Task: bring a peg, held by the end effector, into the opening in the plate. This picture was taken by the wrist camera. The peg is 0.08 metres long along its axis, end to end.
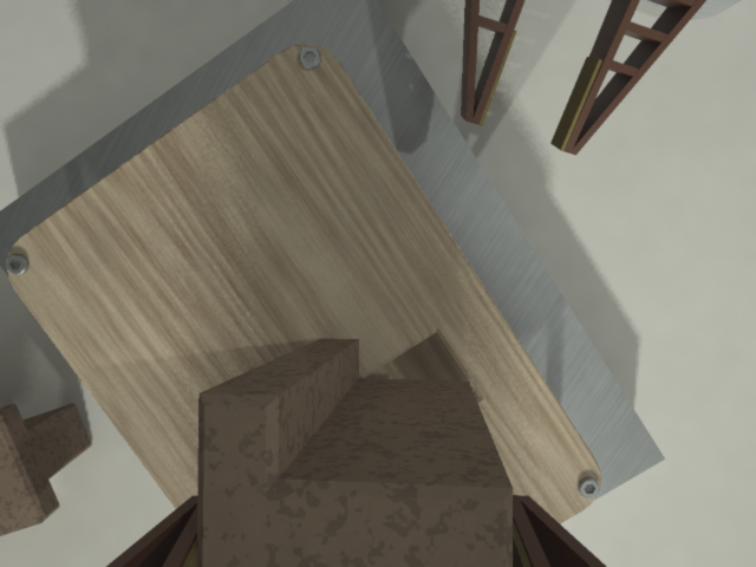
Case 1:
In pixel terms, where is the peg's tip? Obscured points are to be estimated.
(393, 413)
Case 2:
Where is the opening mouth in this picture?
(392, 406)
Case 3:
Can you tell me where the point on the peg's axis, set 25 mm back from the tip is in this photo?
(386, 438)
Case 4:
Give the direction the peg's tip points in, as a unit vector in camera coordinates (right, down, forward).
[0.09, 0.01, 1.00]
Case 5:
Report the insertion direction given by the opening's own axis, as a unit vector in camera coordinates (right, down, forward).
[0.03, -0.13, 0.99]
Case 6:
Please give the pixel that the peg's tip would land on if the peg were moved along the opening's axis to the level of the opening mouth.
(393, 408)
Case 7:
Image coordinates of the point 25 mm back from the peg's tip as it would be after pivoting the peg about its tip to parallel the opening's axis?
(393, 454)
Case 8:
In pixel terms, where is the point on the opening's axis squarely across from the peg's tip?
(392, 411)
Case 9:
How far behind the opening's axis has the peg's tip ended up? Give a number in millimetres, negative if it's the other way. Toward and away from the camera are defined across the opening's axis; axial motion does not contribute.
0.5
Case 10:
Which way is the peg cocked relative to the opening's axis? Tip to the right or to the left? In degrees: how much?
4° right
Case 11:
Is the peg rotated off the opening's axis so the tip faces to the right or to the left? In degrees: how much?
4° right
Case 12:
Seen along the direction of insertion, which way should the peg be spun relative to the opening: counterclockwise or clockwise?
It should be spun counterclockwise.
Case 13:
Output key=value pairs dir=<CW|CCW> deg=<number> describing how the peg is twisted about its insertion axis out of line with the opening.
dir=CW deg=33
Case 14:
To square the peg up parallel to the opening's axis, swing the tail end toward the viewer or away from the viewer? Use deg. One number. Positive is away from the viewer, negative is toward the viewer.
8
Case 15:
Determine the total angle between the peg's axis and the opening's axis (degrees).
9
